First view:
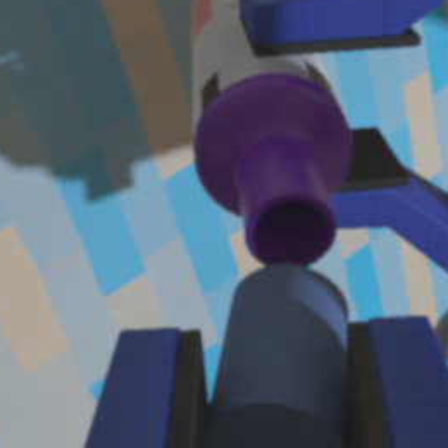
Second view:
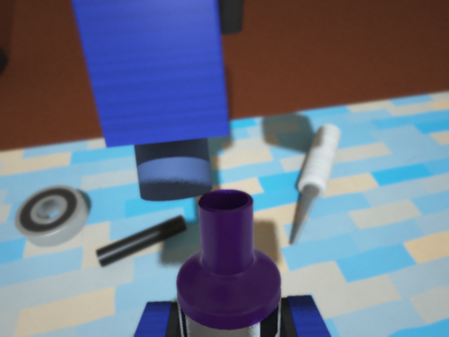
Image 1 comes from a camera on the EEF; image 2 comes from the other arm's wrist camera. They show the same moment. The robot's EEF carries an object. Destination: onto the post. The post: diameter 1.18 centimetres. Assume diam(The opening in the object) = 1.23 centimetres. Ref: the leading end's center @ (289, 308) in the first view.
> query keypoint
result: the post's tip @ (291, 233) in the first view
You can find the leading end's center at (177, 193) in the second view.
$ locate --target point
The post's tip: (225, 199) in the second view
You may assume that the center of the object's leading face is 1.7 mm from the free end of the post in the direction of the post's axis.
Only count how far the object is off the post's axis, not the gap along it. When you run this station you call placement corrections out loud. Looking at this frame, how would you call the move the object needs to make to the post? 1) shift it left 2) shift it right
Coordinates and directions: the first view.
2

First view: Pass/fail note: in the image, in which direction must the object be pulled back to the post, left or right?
Right

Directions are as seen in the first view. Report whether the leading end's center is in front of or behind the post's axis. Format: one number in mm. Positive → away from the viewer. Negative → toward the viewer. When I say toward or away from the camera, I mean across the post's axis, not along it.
10.0

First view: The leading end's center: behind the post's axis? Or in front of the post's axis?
Behind

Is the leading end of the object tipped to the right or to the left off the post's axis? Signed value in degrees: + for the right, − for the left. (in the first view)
13
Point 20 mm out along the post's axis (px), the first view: (318, 359)
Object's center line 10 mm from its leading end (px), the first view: (282, 374)
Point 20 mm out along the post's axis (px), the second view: (222, 103)
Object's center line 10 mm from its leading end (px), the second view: (172, 146)
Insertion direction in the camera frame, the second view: [0.03, 0.95, 0.32]
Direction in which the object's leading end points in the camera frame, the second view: [0.09, 0.99, 0.11]
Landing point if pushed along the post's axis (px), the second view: (178, 200)
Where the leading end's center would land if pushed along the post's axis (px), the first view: (288, 298)

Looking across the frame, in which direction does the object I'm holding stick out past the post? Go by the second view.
To the left.

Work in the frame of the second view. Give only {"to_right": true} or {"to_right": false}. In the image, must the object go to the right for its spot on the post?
{"to_right": true}

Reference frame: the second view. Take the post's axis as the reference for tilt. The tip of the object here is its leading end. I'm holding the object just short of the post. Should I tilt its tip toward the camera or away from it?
Away from the camera.

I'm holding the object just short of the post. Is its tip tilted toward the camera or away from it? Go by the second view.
Toward the camera.
